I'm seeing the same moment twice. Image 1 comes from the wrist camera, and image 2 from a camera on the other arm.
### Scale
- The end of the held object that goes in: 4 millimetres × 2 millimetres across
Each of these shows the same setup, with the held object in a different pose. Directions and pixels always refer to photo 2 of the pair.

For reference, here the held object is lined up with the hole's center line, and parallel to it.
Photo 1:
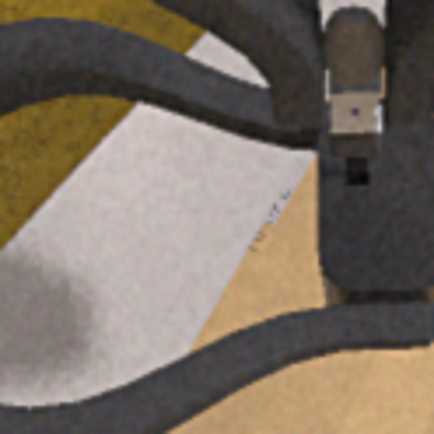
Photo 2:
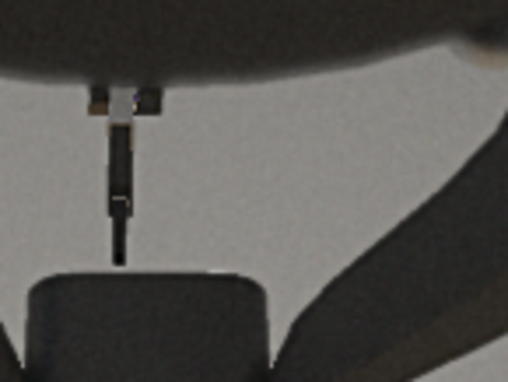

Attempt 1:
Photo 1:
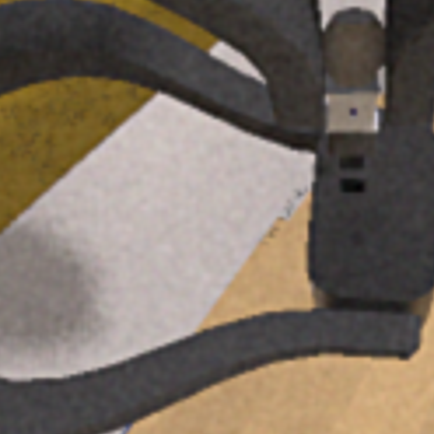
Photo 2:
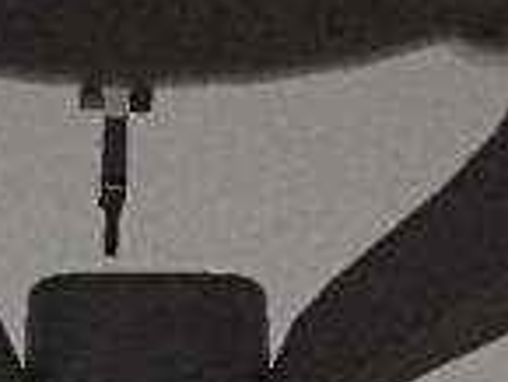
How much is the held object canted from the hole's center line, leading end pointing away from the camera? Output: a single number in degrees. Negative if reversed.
-1
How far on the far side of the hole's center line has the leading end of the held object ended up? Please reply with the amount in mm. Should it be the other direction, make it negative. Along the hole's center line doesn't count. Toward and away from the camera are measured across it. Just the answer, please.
0

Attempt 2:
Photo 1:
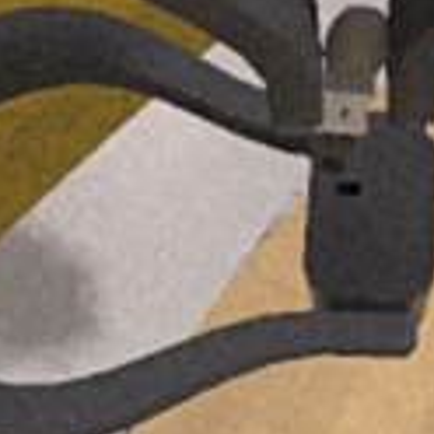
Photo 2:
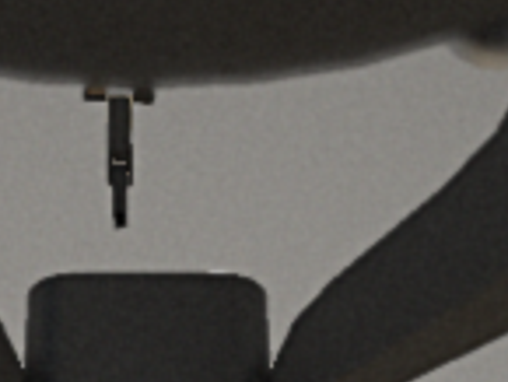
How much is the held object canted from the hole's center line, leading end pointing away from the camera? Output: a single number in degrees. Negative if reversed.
-5
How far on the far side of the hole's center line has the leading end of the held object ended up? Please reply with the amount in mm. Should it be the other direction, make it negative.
-3

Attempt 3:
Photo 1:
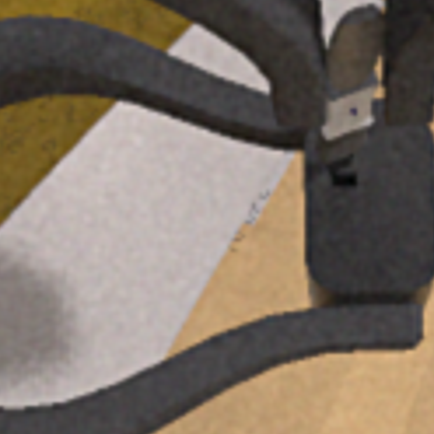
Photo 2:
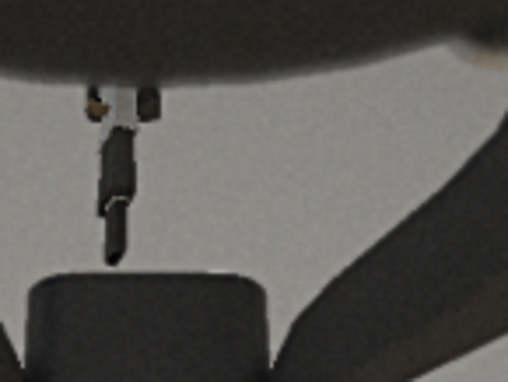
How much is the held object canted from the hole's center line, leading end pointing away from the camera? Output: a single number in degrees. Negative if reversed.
-2
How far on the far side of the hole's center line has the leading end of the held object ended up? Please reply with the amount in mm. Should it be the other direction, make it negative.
-1

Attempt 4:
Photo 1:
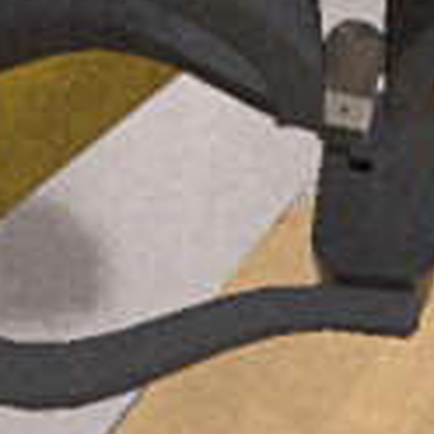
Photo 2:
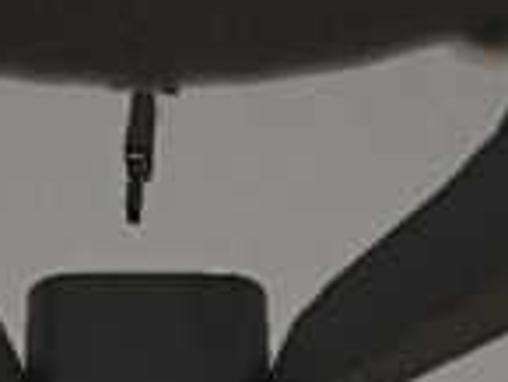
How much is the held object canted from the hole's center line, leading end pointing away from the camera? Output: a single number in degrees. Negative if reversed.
-4
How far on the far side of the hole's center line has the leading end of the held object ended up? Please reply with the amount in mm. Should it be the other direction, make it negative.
-3
